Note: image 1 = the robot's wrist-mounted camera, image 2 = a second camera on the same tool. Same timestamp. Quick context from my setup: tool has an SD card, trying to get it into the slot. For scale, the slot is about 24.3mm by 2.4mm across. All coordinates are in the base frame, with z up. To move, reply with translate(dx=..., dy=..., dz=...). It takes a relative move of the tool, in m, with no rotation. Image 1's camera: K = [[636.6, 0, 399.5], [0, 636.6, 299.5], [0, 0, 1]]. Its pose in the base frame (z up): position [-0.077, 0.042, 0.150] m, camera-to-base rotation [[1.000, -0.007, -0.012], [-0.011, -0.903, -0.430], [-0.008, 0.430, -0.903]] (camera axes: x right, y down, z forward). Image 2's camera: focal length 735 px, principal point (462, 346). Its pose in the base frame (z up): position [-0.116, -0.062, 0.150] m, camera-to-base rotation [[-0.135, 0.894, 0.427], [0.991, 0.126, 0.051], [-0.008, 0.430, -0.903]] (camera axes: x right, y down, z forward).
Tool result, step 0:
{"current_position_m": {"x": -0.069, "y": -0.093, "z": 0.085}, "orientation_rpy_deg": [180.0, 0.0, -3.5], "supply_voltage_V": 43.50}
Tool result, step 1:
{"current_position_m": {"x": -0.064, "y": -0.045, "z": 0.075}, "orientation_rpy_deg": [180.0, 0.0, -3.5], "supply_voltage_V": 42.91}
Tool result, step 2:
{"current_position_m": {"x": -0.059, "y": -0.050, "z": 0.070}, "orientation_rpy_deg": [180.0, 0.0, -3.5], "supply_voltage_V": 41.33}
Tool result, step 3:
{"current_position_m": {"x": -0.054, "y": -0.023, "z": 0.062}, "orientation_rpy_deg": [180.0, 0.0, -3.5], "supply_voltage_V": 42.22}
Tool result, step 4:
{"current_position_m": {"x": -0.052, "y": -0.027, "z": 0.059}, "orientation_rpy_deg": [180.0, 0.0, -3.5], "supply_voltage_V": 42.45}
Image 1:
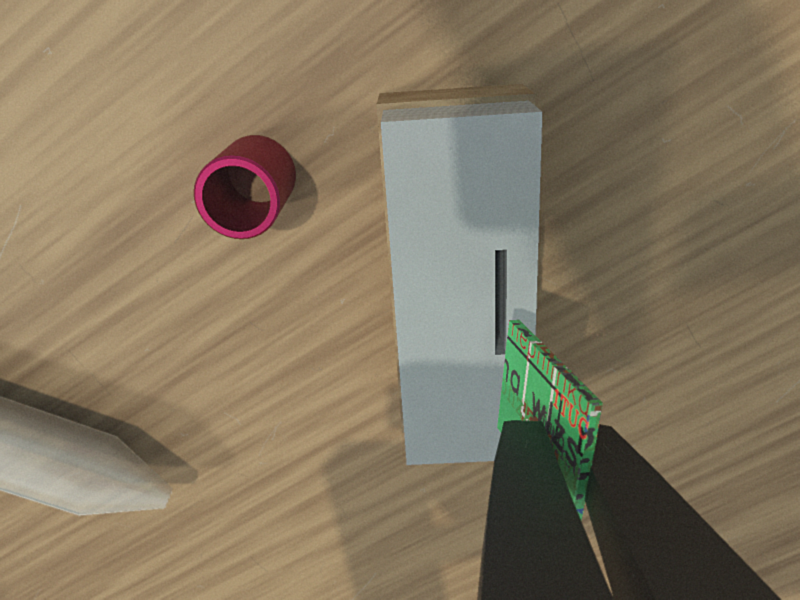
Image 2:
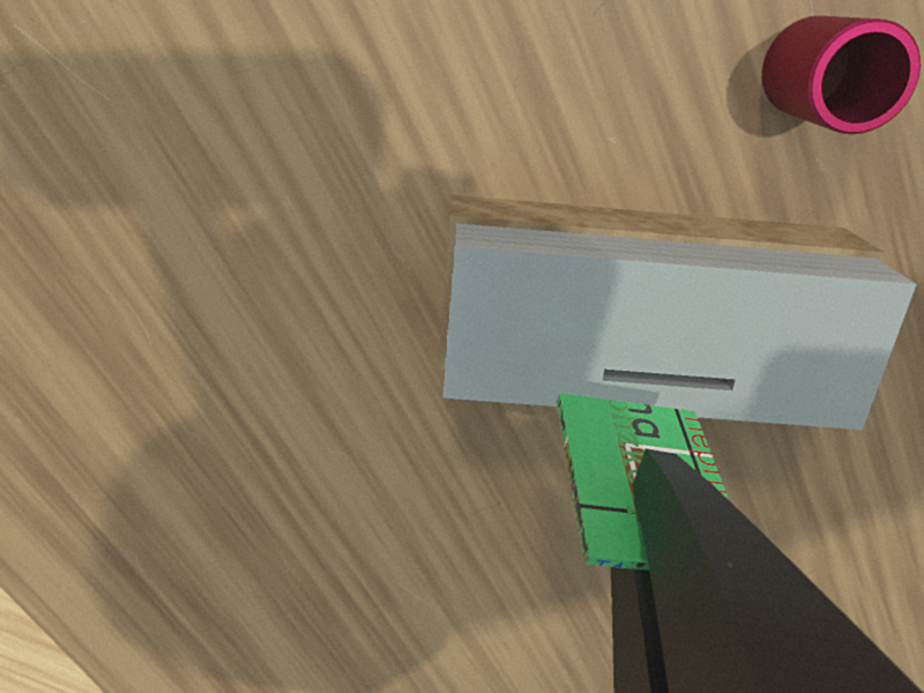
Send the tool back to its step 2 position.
translate(dx=-0.007, dy=-0.023, dz=0.011)
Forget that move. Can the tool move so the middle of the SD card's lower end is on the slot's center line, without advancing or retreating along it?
translate(dx=0.000, dy=0.010, dz=0.000)
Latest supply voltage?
42.45 V
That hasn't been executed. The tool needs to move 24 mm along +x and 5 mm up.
translate(dx=0.024, dy=0.000, dz=0.005)
